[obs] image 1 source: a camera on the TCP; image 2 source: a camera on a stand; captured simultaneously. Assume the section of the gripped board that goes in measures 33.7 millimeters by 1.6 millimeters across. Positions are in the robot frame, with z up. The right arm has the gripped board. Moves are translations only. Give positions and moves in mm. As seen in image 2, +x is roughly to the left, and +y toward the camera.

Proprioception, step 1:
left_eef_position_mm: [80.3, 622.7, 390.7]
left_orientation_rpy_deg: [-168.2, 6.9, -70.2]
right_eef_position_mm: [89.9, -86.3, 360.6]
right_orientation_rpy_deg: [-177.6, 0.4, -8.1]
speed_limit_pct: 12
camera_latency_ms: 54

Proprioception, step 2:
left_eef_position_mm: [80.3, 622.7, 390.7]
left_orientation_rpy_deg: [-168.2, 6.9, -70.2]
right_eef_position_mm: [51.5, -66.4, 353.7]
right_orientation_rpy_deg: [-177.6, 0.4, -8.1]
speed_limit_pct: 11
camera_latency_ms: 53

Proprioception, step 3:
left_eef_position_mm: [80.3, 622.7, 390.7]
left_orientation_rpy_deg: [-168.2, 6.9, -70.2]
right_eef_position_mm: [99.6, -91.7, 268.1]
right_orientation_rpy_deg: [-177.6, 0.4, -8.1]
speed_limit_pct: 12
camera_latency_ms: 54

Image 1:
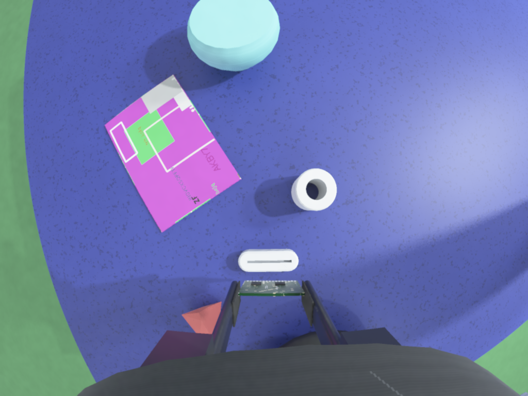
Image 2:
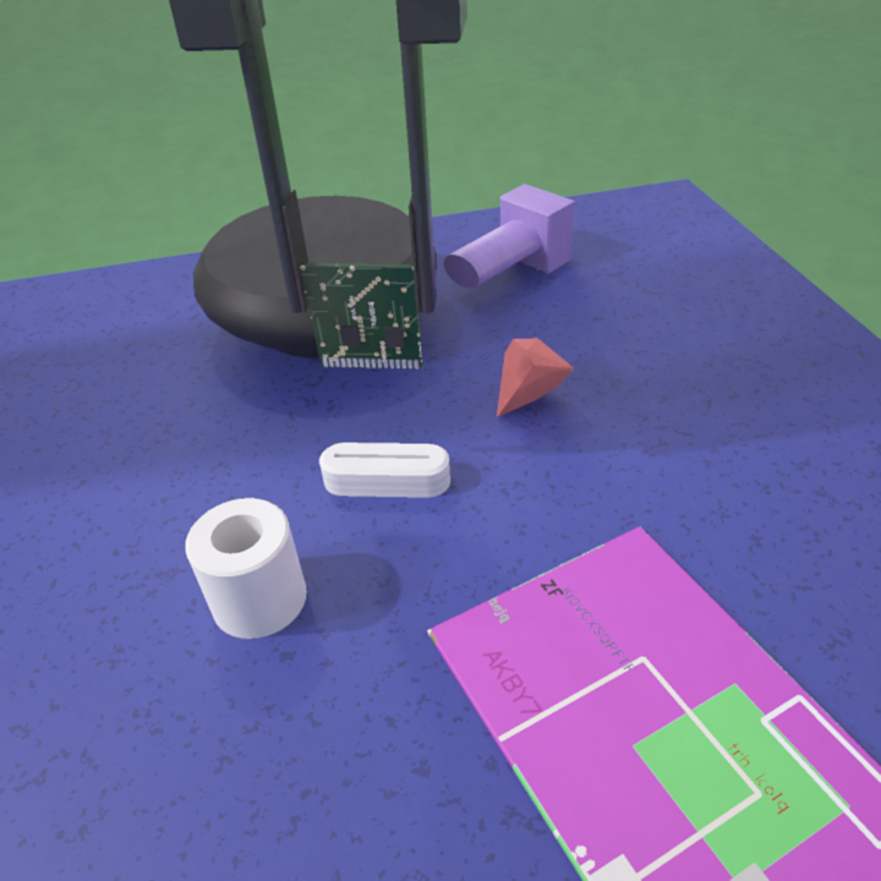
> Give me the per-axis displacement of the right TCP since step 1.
[9.7, -5.4, -92.5]
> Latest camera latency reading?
54 ms
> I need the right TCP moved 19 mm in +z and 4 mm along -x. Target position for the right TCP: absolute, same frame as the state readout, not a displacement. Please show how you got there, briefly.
Now at [99.6, -91.7, 268.1]
Move by [-4.0, 0.0, 19.0]
x: 99.6 - 4.0 = 95.6
y: -91.7 + 0.0 = -91.7
z: 268.1 + 19.0 = 287.1
So: [95.6, -91.7, 287.1]
